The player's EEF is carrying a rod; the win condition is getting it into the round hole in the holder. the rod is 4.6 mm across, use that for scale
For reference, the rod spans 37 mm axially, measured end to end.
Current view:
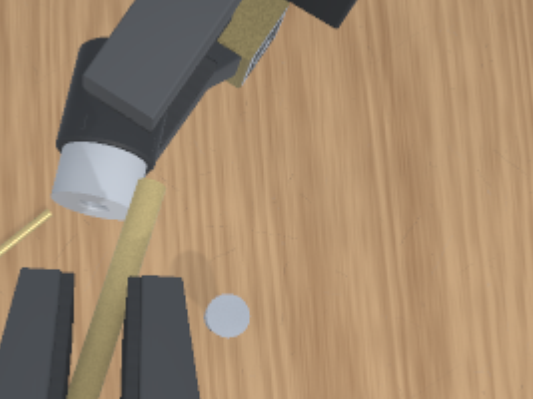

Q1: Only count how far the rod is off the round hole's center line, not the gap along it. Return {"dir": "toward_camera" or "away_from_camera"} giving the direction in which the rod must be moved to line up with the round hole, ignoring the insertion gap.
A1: {"dir": "away_from_camera"}
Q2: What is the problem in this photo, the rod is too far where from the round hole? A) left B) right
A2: B
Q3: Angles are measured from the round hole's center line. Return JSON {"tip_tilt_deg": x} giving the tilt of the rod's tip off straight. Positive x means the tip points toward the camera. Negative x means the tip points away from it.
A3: {"tip_tilt_deg": -5}
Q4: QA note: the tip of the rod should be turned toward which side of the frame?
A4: Left
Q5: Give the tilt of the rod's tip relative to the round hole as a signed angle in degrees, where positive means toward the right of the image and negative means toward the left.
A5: +5°
